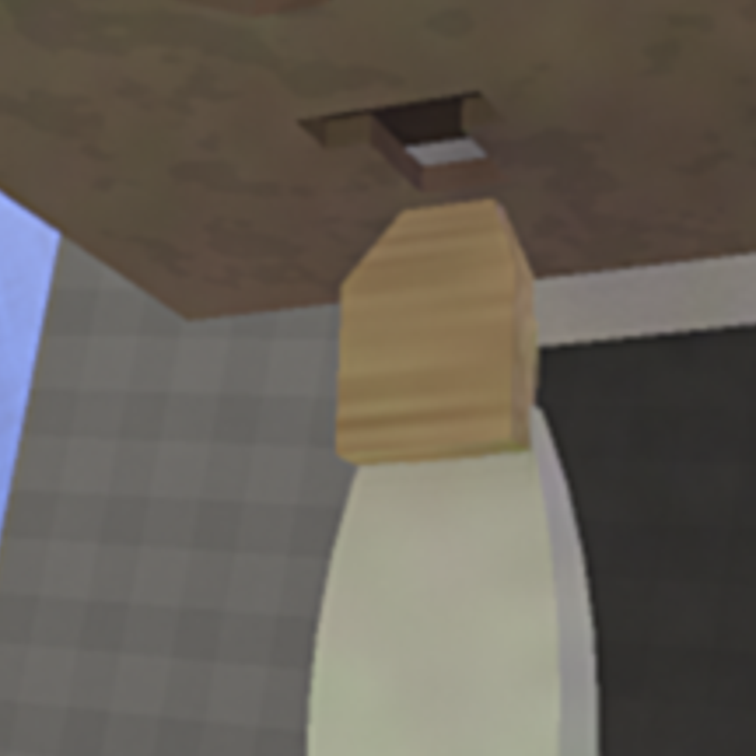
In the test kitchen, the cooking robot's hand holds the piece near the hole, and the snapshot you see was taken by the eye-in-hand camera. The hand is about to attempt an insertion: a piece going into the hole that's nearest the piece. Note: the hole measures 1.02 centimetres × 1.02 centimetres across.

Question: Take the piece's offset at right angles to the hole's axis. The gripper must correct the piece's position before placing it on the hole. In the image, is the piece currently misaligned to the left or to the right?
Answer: To the right

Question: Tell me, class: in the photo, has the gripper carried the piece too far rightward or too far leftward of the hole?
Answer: It has carried it too far rightward.

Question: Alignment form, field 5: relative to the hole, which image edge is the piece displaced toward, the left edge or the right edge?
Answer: Right edge

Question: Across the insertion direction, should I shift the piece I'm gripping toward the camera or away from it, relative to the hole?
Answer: I should shift it away from the camera.

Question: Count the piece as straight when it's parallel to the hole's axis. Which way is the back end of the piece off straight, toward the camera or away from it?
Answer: Away from the camera, by 2°.
